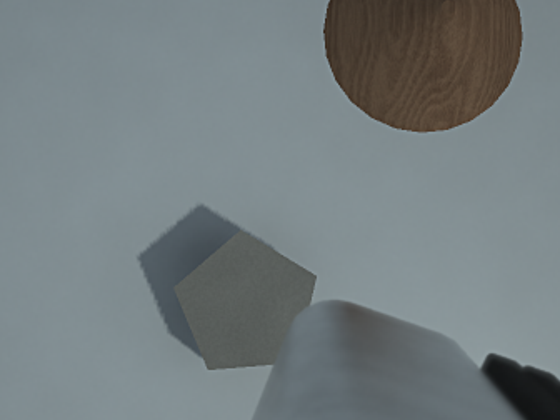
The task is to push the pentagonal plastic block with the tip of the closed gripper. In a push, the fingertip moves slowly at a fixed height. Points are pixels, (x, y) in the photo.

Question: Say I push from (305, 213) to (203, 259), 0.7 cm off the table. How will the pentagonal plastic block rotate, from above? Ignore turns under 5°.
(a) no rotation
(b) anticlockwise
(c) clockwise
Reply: b
